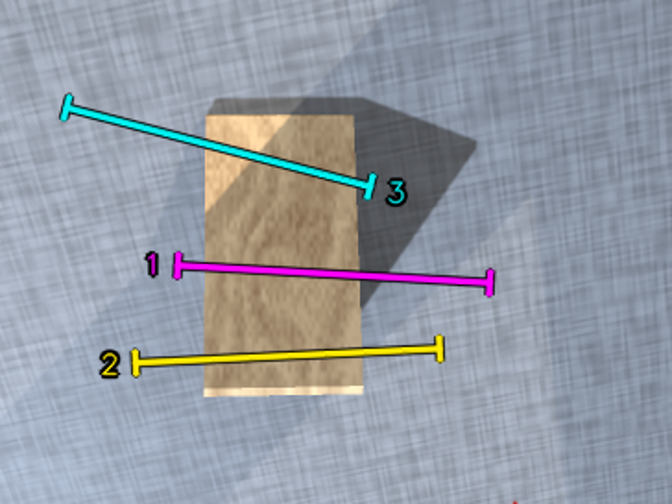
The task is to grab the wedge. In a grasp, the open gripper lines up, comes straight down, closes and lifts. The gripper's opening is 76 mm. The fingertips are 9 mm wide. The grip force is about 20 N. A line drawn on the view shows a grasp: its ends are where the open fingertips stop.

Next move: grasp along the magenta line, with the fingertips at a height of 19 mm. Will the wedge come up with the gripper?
Yes.
